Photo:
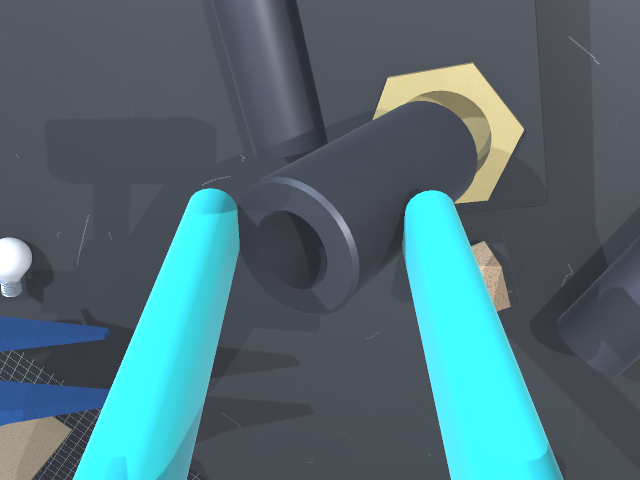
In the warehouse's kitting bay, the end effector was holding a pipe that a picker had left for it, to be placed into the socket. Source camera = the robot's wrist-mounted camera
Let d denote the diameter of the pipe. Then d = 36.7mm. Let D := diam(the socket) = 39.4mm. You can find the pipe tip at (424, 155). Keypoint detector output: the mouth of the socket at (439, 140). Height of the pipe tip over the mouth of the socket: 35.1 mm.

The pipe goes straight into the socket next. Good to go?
No. Swing the pipe's rear end 19 degrees to the right and 4 degrees nearer to the camera, pivoting on its tip. Move the pipe 4 mm to the right and 6 mm further from the camera. Then slide it straight in.

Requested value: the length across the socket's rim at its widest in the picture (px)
102

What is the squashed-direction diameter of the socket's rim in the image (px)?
96

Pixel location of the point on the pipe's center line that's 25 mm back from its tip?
(389, 180)

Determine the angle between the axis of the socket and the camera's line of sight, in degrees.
19

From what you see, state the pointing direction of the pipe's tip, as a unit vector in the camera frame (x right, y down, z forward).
[0.55, -0.40, 0.73]

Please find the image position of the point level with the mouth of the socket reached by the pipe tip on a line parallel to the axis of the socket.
(433, 124)
